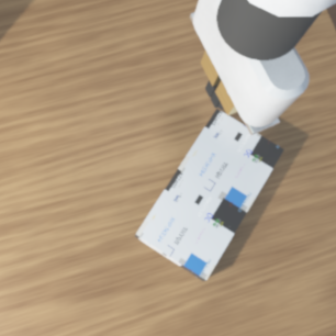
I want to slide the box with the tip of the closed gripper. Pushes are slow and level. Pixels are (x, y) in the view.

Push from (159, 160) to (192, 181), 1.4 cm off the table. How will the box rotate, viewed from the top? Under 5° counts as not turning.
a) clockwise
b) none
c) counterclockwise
b
